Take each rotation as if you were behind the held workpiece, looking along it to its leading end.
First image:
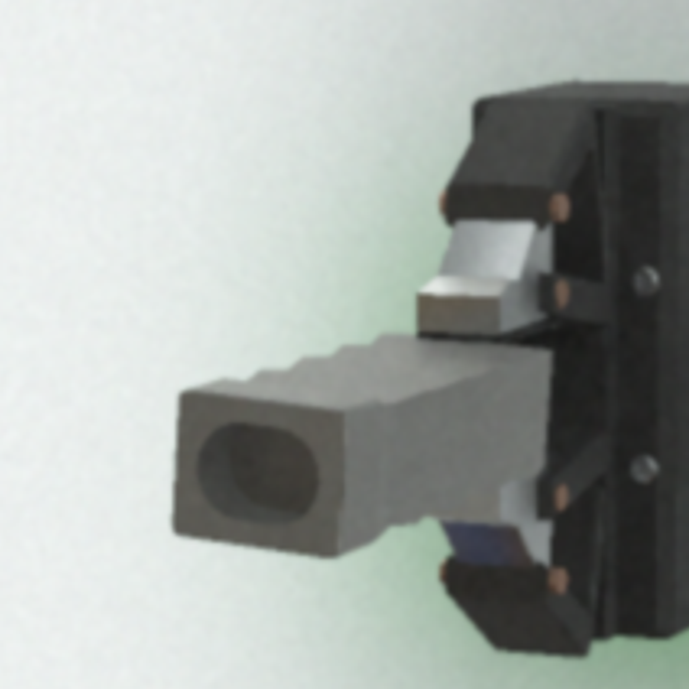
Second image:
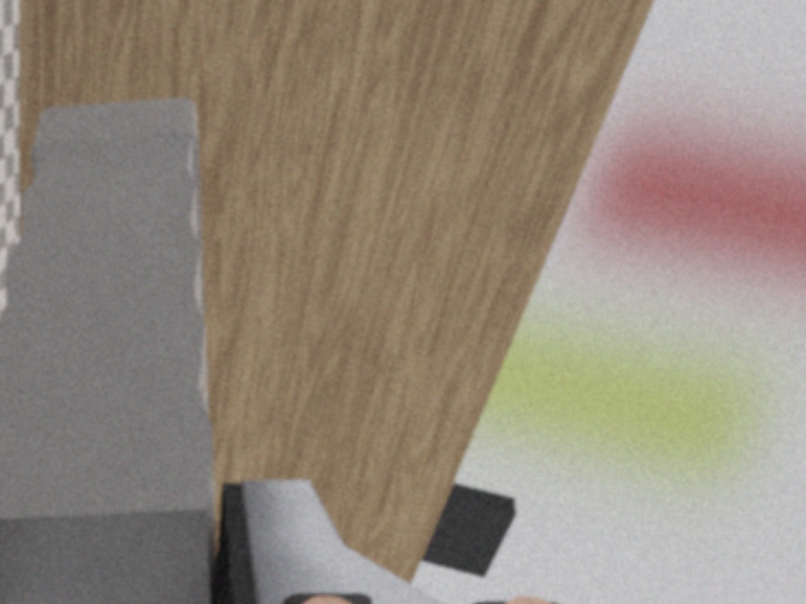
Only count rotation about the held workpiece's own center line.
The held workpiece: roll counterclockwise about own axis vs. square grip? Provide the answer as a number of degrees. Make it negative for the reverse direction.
4.0
